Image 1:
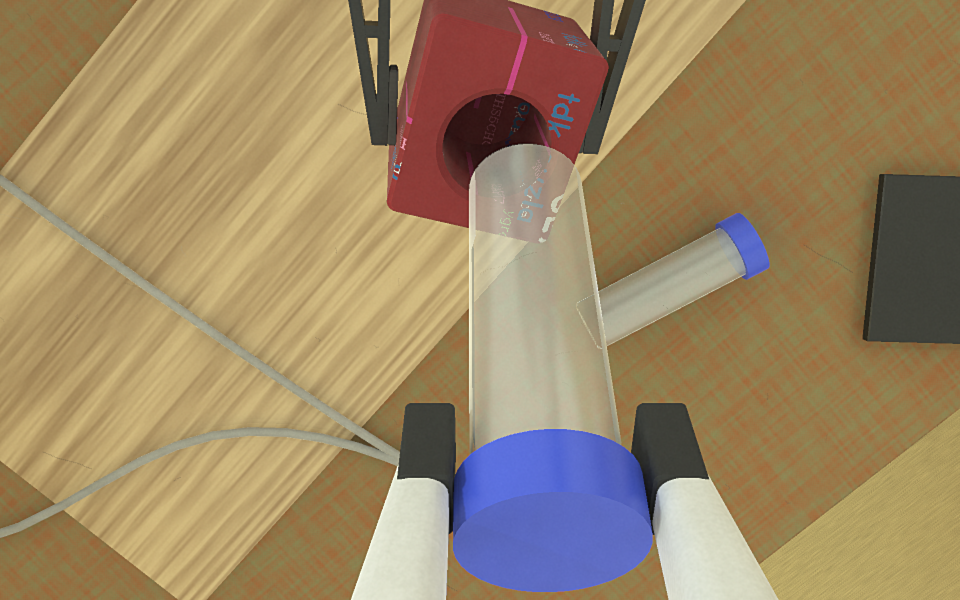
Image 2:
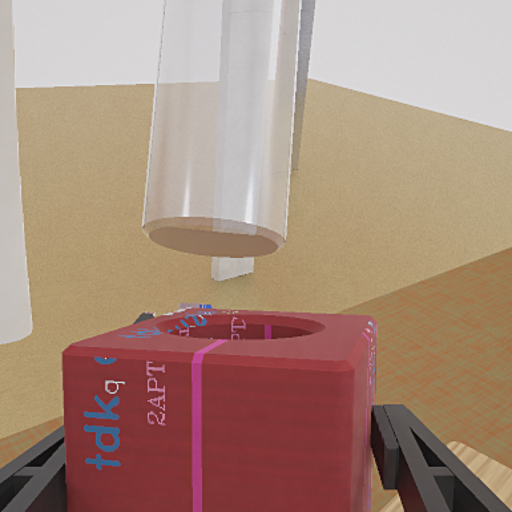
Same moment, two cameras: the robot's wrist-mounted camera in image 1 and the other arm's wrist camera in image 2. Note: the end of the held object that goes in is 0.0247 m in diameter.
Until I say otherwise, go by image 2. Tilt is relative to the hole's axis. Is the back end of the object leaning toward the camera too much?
No
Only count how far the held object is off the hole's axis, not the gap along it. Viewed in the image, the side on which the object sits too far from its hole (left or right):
Left
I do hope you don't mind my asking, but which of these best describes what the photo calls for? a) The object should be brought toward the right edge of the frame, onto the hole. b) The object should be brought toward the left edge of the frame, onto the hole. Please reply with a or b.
a
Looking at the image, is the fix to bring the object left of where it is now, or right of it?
The fix is to bring it right.
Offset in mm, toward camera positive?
-4.0 mm
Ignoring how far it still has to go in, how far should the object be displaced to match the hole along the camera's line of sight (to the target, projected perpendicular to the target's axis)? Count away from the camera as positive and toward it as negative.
-4.0 mm
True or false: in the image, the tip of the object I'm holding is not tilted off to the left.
False
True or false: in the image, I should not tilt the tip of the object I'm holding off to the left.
True
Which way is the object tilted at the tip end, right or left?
Left
